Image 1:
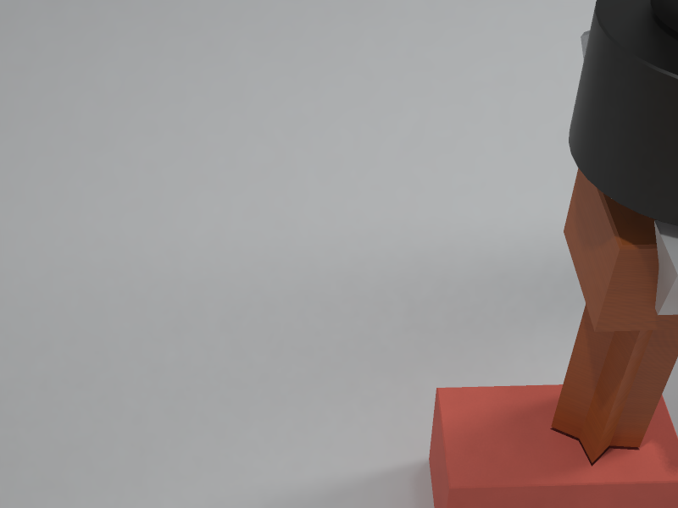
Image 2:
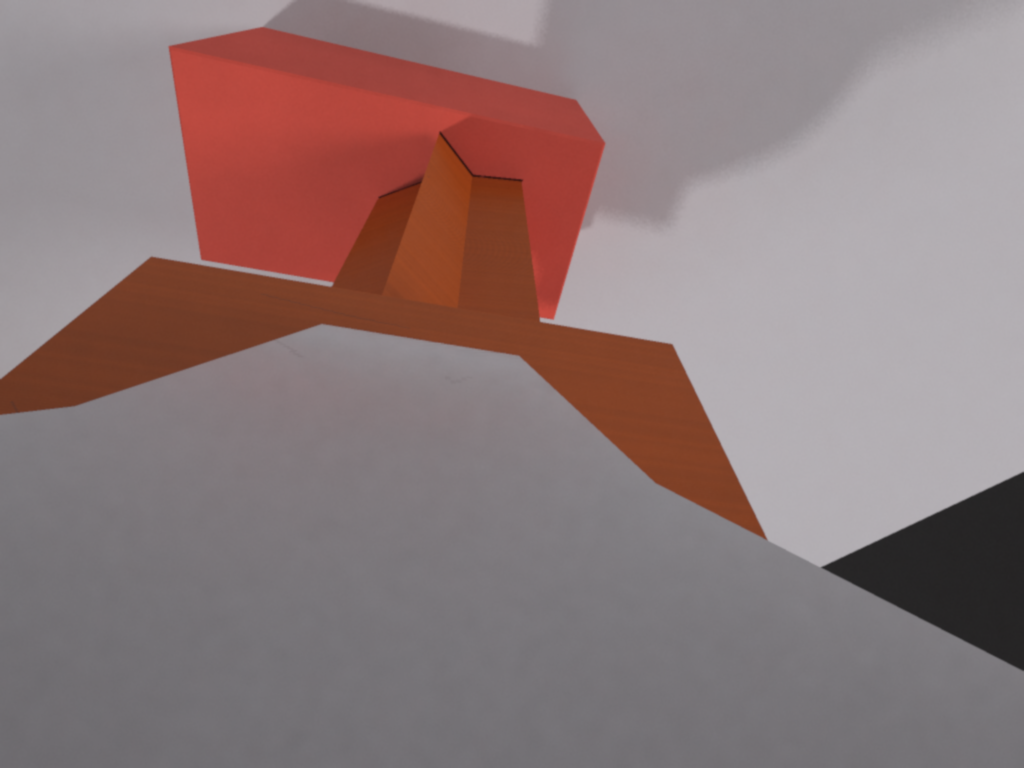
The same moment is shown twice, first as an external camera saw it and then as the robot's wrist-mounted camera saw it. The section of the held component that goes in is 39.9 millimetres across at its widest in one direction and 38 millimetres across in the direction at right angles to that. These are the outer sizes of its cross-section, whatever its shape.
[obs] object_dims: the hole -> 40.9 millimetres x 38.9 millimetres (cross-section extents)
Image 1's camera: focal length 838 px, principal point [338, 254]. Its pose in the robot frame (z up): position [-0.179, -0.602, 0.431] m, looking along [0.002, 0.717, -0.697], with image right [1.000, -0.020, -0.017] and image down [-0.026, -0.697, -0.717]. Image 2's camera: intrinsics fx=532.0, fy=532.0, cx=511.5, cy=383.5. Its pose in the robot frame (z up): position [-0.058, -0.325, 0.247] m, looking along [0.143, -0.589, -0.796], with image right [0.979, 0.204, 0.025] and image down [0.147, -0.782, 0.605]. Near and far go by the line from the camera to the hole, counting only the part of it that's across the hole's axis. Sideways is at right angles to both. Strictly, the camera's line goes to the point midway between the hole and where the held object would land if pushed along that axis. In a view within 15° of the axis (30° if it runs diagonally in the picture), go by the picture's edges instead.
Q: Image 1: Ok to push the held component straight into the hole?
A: Yes. It's lined up and straight, so slide it straight in.
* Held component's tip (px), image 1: [595, 425]
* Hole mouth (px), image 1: [595, 427]
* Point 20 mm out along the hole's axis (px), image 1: [604, 402]
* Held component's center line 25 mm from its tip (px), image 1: [607, 393]
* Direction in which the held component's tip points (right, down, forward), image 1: [0.02, 0.72, 0.70]
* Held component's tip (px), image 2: [453, 213]
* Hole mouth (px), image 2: [454, 211]
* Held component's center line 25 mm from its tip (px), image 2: [447, 249]
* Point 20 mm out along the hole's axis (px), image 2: [449, 239]
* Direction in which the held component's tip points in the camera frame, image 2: [-0.03, -0.61, 0.79]
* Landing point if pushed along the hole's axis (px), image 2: [453, 211]
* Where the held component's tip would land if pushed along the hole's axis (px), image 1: [595, 427]
